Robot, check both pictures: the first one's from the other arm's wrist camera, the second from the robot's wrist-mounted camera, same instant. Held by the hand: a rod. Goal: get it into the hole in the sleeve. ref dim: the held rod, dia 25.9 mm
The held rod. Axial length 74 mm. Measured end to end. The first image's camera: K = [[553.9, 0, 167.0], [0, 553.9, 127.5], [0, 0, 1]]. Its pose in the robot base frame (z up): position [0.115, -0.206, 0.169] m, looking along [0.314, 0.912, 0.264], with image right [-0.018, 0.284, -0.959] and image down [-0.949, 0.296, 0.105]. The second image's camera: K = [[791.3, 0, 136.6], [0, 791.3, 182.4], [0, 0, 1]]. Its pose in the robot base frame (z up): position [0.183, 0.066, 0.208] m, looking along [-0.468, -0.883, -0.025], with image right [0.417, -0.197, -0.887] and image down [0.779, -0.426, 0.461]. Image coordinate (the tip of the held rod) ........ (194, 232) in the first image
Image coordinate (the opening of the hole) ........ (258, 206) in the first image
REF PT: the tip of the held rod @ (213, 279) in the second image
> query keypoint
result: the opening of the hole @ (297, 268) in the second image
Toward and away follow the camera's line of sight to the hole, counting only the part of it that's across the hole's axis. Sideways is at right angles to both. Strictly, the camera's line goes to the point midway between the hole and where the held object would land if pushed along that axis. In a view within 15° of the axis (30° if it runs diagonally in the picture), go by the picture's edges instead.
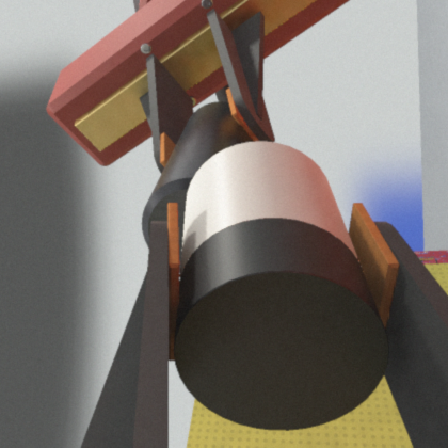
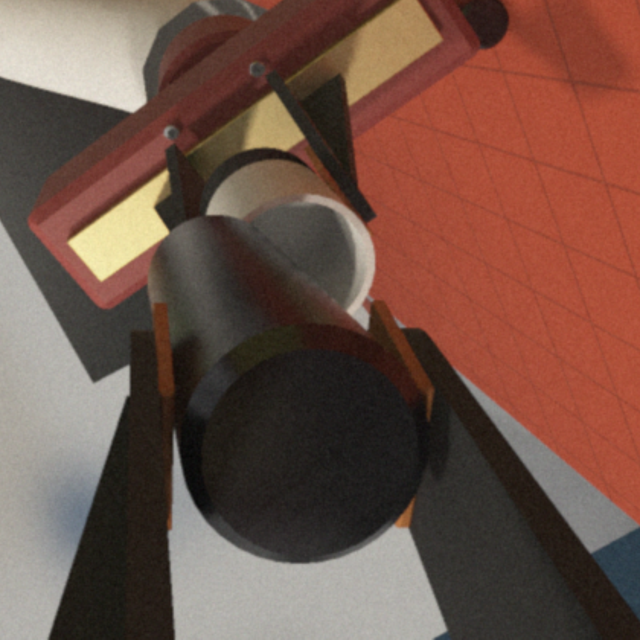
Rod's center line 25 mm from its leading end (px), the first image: (206, 189)
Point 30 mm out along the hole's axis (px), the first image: (250, 146)
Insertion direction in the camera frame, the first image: [-0.08, 0.40, -0.91]
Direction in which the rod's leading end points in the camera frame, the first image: [-0.18, 0.29, -0.94]
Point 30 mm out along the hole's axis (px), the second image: (337, 336)
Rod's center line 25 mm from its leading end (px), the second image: (233, 315)
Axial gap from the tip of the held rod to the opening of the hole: 5 mm
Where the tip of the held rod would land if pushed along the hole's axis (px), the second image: (210, 269)
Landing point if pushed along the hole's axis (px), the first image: (193, 245)
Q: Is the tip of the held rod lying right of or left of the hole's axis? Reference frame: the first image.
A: Left
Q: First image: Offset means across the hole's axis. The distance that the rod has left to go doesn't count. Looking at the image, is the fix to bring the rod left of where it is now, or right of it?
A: The fix is to bring it right.
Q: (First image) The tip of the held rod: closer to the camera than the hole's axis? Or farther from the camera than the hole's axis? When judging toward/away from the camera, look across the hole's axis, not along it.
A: Farther
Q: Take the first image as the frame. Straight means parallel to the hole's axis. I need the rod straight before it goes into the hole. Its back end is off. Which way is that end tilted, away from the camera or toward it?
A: Away from the camera.
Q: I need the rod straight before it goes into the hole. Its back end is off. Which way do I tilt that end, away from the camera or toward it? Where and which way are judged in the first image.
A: Toward the camera.
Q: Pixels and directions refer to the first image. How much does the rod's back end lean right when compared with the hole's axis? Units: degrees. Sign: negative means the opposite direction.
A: 5
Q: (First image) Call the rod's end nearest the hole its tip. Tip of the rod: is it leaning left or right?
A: Left.
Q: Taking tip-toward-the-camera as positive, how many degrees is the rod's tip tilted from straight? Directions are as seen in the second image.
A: -8 degrees
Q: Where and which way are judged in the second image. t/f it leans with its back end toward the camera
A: true
